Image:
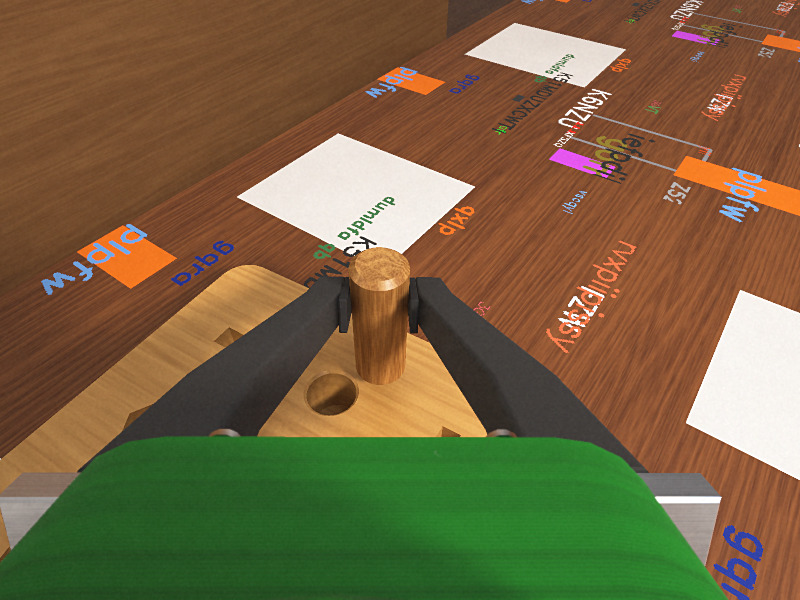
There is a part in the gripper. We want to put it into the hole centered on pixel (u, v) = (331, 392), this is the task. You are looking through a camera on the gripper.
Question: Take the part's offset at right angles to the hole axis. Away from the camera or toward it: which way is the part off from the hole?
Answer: away

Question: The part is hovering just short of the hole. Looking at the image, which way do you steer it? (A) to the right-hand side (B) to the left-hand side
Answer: B

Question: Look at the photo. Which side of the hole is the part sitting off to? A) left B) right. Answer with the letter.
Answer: B

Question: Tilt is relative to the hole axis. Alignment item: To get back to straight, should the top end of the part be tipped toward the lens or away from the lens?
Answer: The top end should be tipped 3° away from the lens.
